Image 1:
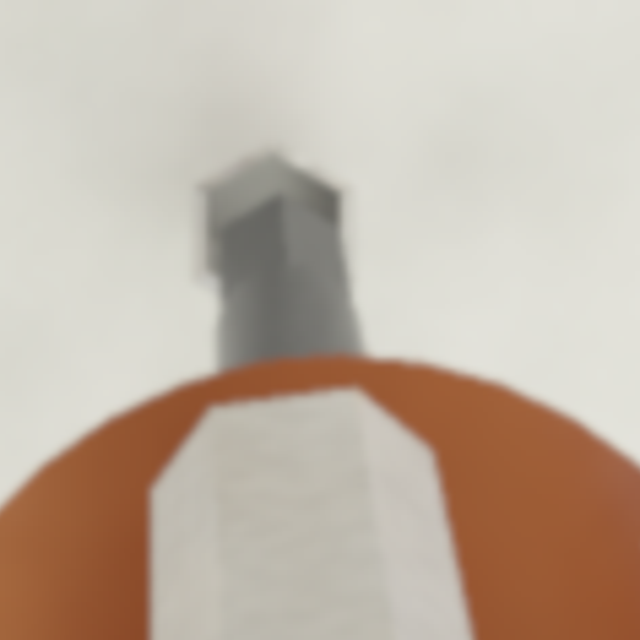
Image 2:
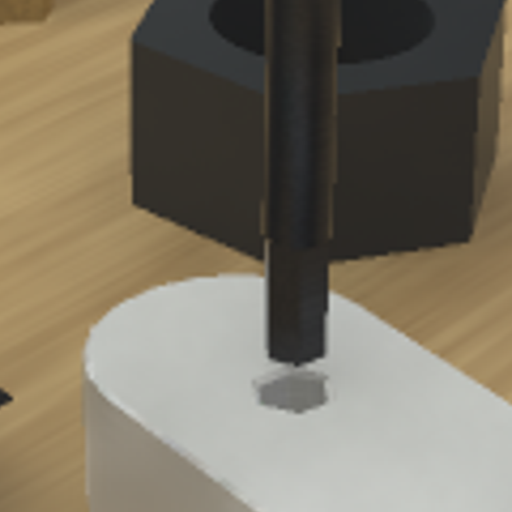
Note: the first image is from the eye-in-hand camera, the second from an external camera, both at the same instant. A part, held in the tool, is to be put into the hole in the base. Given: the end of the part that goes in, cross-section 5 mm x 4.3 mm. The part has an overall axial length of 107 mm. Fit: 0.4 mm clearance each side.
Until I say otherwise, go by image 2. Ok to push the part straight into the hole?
Yes. It's lined up and straight, so guide it straight in.
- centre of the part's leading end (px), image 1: [279, 261]
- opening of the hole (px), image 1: [273, 235]
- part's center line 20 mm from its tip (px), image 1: [298, 431]
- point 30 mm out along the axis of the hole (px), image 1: [302, 501]
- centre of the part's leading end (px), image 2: [294, 352]
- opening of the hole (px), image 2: [293, 389]
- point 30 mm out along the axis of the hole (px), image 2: [301, 17]
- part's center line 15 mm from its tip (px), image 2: [299, 170]
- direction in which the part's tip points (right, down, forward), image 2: [-0.04, 0.85, 0.53]
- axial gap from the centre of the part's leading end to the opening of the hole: 3.3 mm
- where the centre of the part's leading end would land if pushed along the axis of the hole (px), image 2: [293, 390]
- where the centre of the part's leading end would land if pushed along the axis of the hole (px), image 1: [277, 236]
